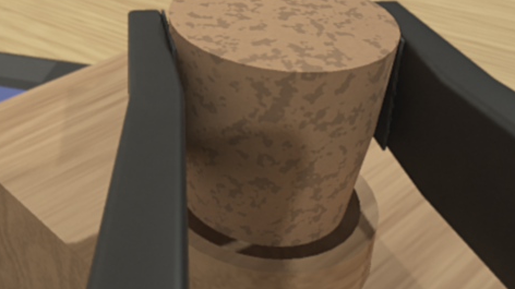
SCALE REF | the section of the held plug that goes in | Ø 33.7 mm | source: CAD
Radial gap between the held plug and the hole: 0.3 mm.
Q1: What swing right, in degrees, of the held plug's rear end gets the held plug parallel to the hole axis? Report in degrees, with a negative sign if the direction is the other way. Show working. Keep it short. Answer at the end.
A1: Lower end at [260, 187]
30 mm back along its center line: [276, 41]
If it were straight, that would be at [273, 40]
The difference has a component of 3.5 px right
At about 6.32 px/mm, that's 3.5 / 6.32 = 0.6 mm
Its rear end leans asin(0.6 / 30) = 1° that way, so its lower end points left
=> -1
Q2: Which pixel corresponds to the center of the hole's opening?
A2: [260, 190]
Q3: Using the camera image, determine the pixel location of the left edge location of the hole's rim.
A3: [167, 176]
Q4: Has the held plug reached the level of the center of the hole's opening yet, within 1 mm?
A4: Yes
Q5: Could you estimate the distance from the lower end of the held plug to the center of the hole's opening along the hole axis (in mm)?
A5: 0.5
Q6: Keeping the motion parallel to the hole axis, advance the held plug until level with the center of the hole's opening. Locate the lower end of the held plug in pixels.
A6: [259, 189]
